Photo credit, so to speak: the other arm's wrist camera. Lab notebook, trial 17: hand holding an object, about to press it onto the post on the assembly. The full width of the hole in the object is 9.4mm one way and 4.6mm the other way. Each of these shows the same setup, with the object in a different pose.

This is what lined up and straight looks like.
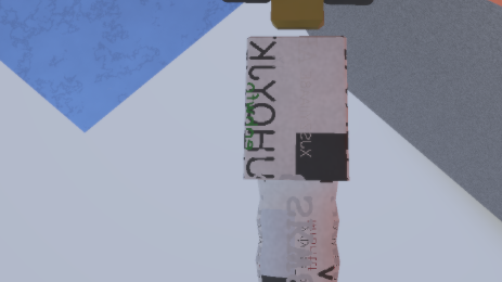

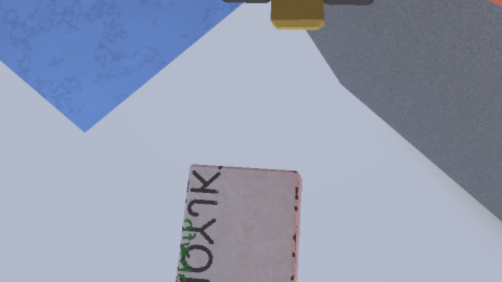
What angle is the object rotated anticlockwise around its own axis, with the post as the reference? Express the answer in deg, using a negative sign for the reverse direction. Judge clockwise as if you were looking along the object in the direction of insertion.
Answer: 0.0
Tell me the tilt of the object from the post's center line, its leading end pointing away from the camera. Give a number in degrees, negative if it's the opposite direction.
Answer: 5.7
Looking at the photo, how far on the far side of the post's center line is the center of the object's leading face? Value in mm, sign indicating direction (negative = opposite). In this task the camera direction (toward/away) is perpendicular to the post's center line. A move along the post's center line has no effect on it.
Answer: -3.5
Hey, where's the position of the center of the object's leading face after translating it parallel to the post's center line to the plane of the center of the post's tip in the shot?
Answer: (252, 22)

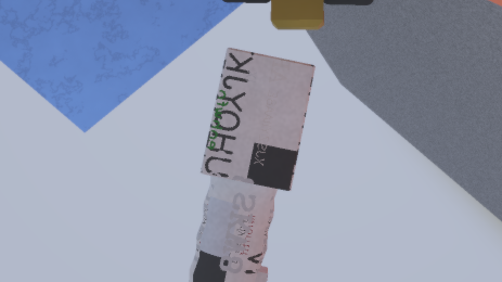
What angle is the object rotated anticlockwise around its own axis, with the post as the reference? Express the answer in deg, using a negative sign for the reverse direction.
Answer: -9.9
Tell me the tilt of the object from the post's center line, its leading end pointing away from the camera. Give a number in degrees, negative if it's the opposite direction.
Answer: -10.3
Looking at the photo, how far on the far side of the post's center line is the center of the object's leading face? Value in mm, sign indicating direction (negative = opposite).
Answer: 9.1
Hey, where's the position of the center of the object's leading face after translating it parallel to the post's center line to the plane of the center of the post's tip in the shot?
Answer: (270, 40)

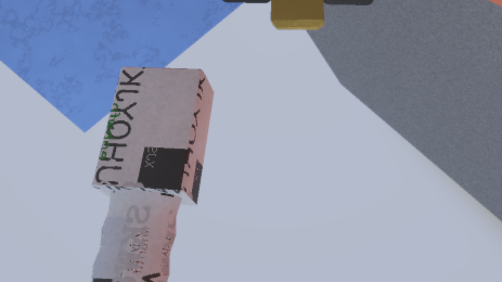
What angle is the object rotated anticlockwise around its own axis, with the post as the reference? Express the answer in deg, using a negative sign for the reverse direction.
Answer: 1.5
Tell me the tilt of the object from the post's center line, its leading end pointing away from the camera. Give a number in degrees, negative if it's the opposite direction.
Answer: 15.1
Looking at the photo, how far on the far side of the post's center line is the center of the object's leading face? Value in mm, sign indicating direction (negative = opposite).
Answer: 17.5
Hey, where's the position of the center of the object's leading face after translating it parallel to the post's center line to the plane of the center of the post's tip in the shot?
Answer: (171, 46)

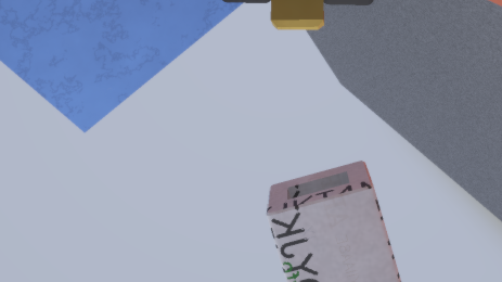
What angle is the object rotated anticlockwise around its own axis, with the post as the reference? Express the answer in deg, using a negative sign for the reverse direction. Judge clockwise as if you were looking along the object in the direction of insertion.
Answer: -0.6
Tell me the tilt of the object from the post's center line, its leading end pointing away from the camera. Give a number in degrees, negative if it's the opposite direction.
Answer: -20.1
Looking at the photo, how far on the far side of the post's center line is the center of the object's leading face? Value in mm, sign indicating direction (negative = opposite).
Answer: -3.1
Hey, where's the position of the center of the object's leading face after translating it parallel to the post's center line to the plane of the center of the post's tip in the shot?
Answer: (316, 23)

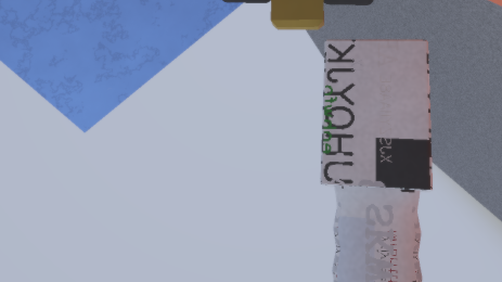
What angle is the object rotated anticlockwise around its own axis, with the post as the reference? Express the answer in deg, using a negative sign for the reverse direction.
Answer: 6.3
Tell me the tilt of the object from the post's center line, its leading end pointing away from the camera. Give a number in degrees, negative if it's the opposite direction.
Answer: 3.8
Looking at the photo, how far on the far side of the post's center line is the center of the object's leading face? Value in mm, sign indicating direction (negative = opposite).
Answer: -0.4
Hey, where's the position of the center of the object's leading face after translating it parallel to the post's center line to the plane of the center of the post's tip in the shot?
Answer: (375, 26)

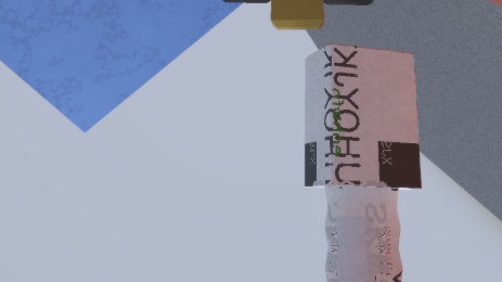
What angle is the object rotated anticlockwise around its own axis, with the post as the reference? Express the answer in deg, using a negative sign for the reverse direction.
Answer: -25.6
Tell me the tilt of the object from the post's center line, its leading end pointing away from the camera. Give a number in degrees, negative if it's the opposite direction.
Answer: 3.6
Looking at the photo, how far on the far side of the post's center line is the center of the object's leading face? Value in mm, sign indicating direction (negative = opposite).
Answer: 4.6
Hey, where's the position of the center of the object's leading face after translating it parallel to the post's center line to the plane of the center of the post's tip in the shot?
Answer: (357, 34)
